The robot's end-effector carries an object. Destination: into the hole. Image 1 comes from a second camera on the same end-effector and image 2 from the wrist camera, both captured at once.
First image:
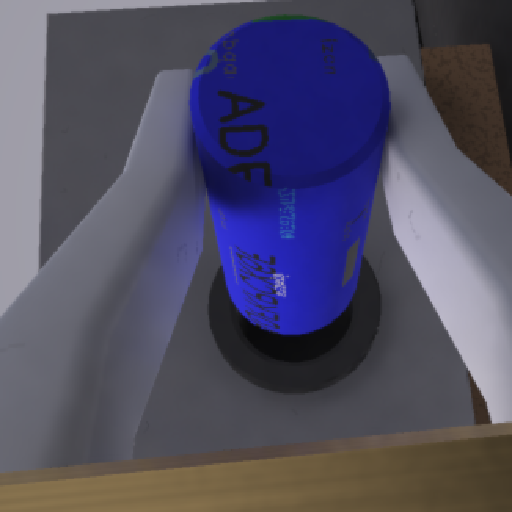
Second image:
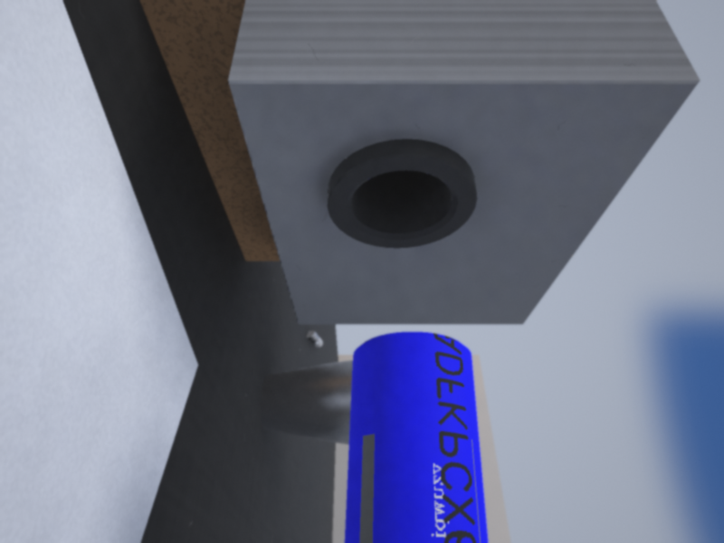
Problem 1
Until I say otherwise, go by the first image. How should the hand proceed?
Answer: Shift the object 0.0060 m to the far side. Then slide it straight in.
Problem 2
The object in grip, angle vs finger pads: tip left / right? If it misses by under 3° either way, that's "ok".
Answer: ok
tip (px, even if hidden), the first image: (292, 272)
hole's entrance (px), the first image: (295, 303)
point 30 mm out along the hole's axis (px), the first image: (288, 244)
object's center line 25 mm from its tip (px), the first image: (291, 203)
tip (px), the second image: (411, 352)
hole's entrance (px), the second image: (401, 208)
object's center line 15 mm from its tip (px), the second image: (413, 449)
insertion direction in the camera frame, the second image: [0.00, -0.86, 0.50]
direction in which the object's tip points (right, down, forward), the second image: [0.03, -0.86, 0.51]
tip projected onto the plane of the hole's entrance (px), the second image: (402, 190)
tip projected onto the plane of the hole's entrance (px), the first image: (298, 335)
